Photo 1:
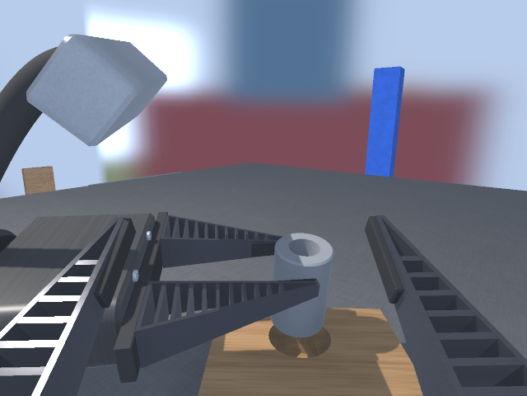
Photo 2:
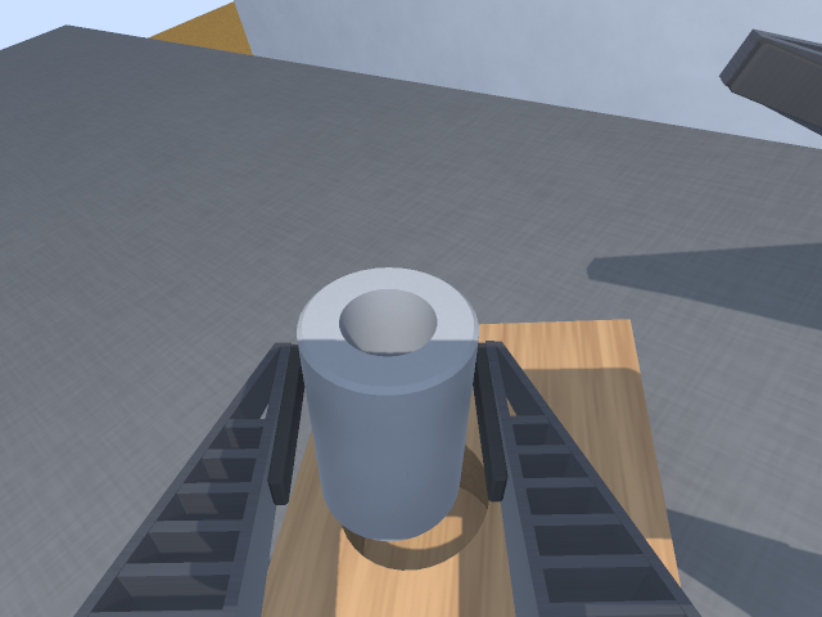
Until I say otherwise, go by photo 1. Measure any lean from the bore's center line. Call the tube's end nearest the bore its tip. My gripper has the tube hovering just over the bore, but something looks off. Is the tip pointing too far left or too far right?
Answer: Too far left.
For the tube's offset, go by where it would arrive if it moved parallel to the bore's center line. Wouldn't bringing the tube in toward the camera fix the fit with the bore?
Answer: Yes
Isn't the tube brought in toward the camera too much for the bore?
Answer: No
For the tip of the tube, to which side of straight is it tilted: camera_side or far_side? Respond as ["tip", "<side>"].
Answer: ["tip", "far_side"]
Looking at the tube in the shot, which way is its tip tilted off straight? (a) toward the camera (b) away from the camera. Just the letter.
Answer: b
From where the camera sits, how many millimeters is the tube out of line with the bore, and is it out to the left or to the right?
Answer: 2 mm, to the left
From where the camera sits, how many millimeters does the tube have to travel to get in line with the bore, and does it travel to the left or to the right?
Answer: 2 mm, to the right
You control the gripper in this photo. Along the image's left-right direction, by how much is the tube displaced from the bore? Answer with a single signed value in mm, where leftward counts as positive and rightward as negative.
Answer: +2 mm
